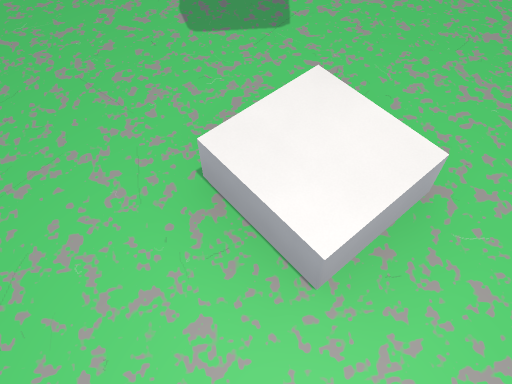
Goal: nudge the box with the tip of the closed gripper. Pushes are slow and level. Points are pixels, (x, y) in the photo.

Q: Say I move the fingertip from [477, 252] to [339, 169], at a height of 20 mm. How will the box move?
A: It slides along with almost no turn.
